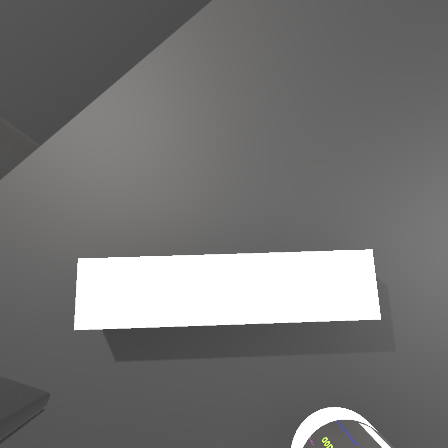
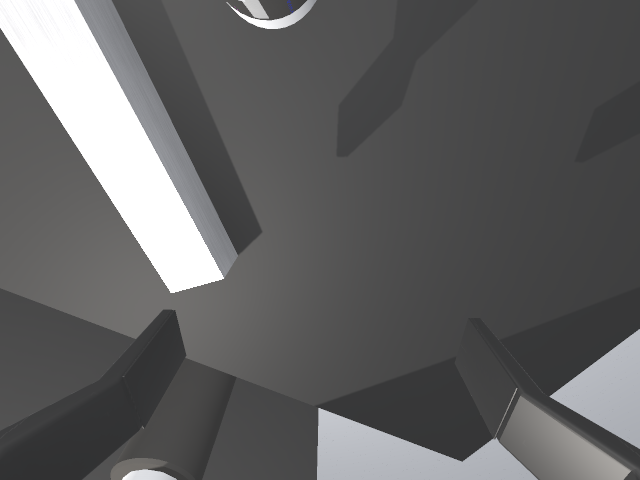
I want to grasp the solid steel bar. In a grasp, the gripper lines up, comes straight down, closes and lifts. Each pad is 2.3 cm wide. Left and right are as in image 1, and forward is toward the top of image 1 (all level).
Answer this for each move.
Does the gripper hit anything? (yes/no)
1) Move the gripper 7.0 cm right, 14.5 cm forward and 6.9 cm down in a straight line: yes
